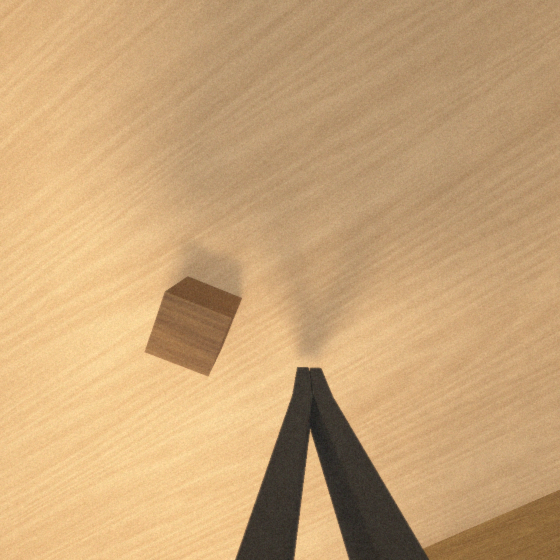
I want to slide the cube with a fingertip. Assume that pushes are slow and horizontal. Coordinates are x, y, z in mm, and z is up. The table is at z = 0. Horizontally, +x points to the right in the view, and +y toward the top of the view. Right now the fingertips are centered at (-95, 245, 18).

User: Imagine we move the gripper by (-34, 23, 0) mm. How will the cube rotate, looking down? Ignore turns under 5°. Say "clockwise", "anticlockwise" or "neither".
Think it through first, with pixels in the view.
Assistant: The push goes from (308, 384) to (217, 326).
In the view, it goes mostly left.
The center of mass is at (197, 322). Projected to the push's height, it's at (192, 328).
The push's line passes above the center of mass.
Pushing left, above the center of mass, turns it counterclockwise.
Answer: anticlockwise

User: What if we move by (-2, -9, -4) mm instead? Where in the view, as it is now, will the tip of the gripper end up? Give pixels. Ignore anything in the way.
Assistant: (302, 397)
